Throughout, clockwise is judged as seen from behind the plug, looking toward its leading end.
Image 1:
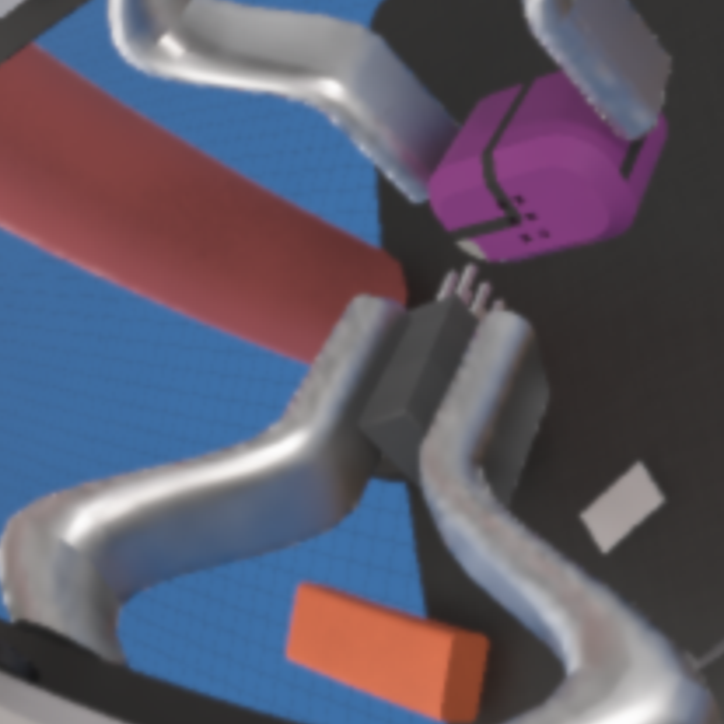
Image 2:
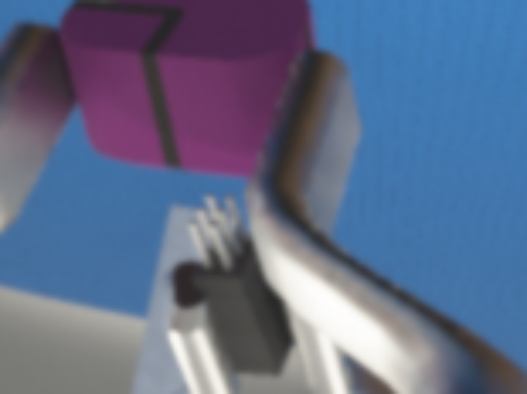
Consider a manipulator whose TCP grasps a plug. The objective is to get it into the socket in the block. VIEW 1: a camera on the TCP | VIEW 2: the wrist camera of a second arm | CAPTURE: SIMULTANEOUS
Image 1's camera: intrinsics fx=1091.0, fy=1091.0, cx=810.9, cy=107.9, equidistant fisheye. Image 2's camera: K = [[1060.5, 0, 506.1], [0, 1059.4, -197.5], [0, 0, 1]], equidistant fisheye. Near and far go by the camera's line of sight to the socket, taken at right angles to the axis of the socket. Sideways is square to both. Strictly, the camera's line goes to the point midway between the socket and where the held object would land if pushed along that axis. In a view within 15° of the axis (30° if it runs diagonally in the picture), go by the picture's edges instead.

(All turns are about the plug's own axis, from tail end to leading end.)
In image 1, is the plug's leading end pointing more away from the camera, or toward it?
Away
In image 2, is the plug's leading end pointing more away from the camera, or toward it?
Toward
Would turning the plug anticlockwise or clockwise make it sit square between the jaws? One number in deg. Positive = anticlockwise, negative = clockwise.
-26
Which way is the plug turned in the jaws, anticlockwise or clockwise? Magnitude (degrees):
Anticlockwise, 26°
